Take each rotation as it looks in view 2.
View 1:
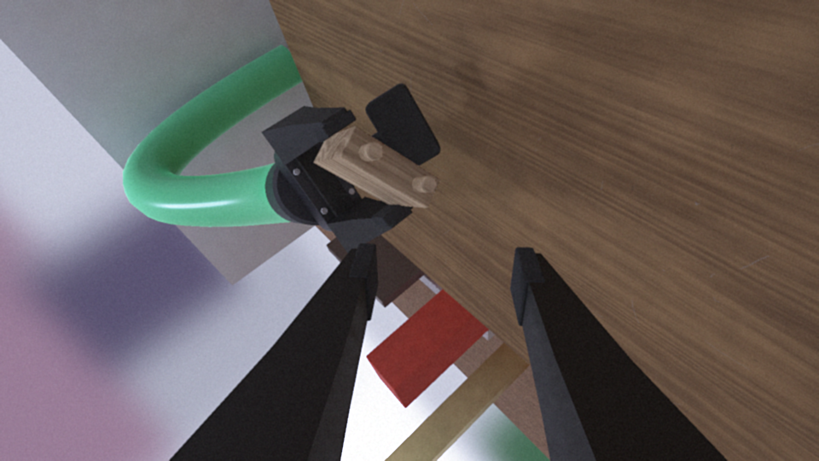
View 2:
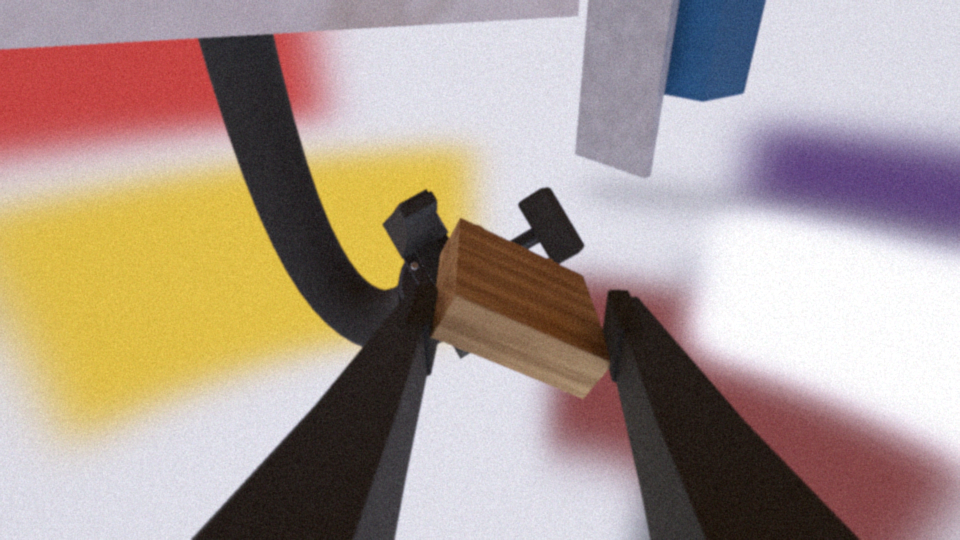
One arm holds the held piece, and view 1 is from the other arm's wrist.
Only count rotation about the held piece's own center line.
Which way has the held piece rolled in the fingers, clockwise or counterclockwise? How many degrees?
28 deg clockwise
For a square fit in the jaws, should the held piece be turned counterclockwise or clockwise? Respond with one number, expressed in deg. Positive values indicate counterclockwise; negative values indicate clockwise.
28
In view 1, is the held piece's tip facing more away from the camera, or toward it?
Toward
